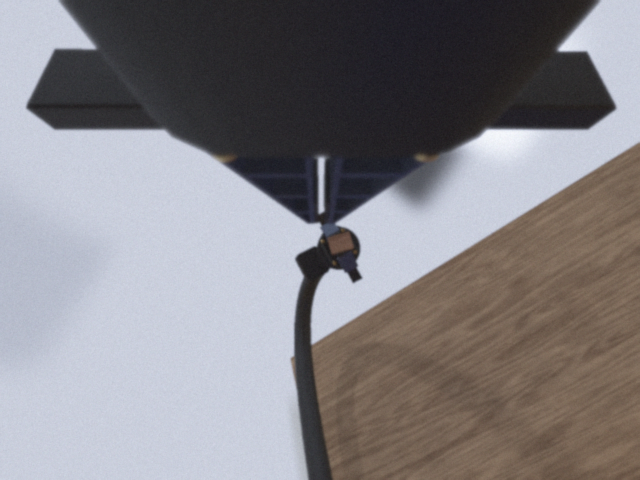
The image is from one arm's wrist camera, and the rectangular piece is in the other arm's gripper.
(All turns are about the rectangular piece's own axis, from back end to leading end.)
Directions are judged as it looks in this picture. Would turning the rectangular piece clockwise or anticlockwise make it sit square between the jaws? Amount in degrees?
13° anticlockwise

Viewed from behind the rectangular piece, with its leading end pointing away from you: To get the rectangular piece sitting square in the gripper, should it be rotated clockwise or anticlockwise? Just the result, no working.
clockwise

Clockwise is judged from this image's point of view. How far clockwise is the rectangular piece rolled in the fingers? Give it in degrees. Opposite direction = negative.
+13

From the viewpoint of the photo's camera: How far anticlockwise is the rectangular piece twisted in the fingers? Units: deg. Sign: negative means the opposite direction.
-13

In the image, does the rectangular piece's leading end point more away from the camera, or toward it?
toward
